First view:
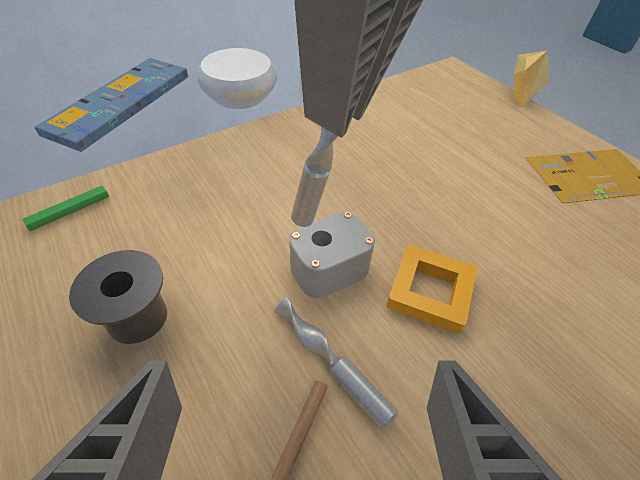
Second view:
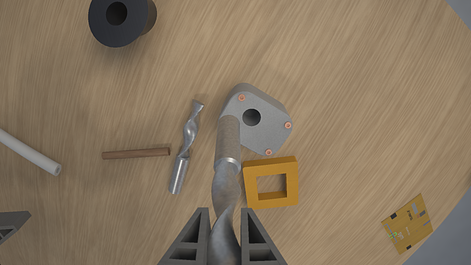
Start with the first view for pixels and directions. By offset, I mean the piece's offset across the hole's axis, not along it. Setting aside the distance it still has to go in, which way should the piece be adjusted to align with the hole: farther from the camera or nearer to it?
Farther
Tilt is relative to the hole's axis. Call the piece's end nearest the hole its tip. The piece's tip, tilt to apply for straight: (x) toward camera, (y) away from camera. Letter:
x
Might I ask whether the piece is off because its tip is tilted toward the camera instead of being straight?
No
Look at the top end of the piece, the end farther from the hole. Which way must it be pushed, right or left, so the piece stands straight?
Left
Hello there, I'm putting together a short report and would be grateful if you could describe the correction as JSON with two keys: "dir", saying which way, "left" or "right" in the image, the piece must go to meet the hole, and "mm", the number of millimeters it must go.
{"dir": "right", "mm": 11}
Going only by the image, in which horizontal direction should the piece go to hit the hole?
Rightward
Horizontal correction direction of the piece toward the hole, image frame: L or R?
R
